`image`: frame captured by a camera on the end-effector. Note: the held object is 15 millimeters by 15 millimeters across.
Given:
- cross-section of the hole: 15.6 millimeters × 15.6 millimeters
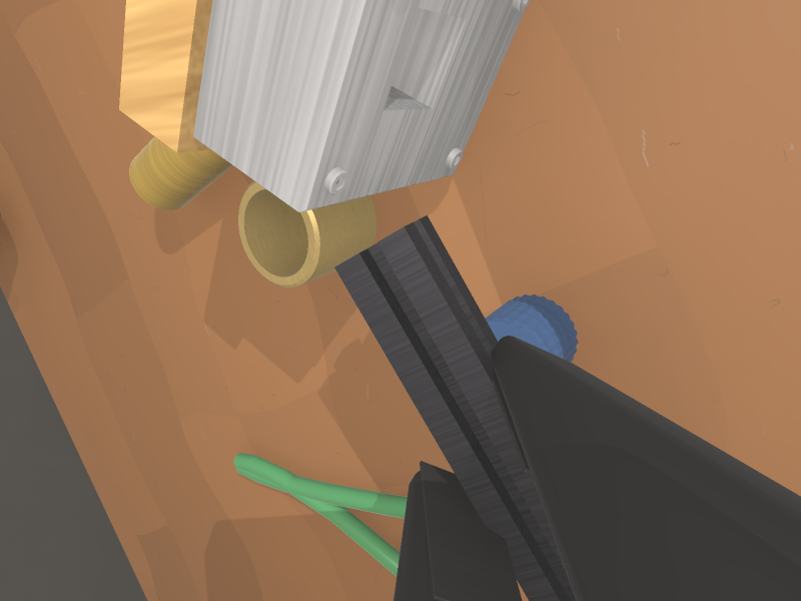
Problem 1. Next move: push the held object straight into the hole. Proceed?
No. Swing the held object's rear end 29 deg up in the image and 19 deg towards the camera, pivoting on its tip. Turn it 14 deg counterclockwise, as seen from its rear end. Shift the held object 29.2 mm up in the image and 6.5 mm towards the camera. Then push it straight in.
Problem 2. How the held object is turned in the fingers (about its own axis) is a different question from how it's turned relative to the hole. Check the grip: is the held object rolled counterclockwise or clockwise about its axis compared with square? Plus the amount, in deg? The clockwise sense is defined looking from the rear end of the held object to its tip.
4 deg counterclockwise
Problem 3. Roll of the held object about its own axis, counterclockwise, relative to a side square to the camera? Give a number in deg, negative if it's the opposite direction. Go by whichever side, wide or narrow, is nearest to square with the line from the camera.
22
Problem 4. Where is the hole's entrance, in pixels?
(425, 63)
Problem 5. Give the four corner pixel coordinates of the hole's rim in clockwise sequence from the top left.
(417, 7), (466, 19), (432, 108), (383, 110)
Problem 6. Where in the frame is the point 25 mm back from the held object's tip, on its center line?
(449, 356)
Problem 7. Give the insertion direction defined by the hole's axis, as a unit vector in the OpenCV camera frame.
[-0.76, -0.56, 0.33]
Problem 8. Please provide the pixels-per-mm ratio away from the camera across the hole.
3.2
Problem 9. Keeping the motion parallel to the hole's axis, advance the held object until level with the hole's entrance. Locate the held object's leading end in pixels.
(356, 222)
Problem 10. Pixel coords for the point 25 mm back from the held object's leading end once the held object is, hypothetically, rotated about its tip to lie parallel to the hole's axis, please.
(494, 317)
